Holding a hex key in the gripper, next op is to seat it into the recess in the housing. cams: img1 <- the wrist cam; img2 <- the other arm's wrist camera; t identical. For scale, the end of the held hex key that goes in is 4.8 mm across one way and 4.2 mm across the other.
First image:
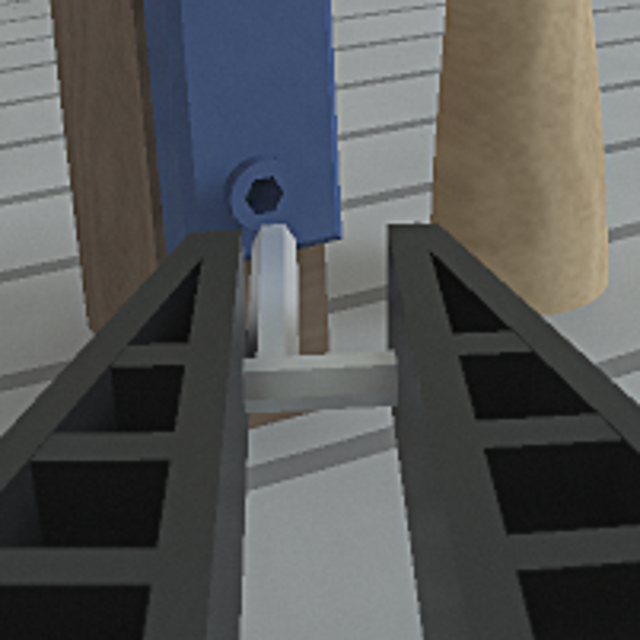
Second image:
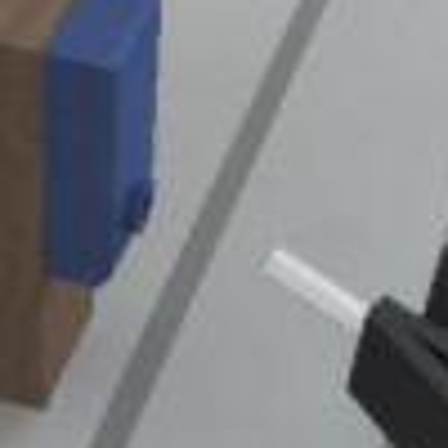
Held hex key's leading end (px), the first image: (274, 241)
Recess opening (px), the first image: (264, 195)
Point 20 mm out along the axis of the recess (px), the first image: (334, 245)
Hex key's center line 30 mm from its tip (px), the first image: (272, 380)
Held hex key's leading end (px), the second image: (271, 260)
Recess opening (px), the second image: (146, 205)
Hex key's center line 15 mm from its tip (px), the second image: (352, 315)
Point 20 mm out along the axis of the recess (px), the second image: (273, 237)
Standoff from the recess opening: 21.6 mm
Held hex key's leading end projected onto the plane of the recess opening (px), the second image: (130, 225)
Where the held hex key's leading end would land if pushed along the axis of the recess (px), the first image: (204, 186)
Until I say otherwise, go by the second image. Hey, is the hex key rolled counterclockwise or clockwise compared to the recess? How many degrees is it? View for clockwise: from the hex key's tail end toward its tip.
0°
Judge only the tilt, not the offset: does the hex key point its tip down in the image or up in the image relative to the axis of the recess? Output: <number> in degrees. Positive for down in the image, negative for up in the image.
-18
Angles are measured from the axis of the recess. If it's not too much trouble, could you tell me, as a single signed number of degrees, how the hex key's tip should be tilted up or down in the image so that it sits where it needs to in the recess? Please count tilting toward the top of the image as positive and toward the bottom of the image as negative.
-18°
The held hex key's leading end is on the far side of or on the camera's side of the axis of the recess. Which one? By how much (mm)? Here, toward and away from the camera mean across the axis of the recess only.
Camera's side, 7.7 mm
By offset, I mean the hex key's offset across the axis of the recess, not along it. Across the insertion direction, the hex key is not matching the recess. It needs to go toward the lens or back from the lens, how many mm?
Back from the lens, 7.7 mm.
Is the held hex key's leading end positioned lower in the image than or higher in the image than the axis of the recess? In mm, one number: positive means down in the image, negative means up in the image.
3.4
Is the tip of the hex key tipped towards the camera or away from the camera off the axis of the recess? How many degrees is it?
Away, 17°
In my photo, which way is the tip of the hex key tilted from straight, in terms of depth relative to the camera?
Away from the camera
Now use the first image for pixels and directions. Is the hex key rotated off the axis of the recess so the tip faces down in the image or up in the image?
Up
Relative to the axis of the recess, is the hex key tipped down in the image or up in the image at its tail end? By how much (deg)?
Down, 3°
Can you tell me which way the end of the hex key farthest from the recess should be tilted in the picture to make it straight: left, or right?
Right
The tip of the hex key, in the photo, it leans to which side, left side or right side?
right
